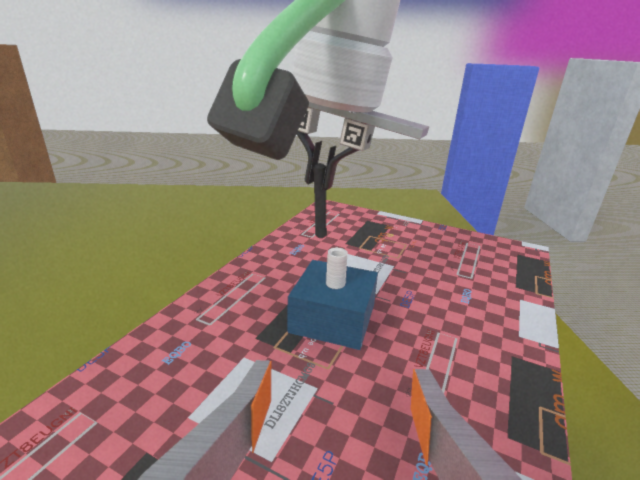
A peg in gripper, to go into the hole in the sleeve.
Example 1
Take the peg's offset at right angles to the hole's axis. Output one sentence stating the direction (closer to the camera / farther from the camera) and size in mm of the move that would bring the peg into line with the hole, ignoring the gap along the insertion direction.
Move it 6.2 mm closer to the camera.
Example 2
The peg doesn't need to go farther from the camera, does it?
No, it doesn't.
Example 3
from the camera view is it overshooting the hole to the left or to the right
to the left
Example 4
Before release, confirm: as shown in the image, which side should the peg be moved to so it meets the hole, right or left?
Right
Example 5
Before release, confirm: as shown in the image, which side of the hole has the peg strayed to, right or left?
Left
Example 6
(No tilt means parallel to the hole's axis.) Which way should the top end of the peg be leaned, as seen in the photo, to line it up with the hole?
Right
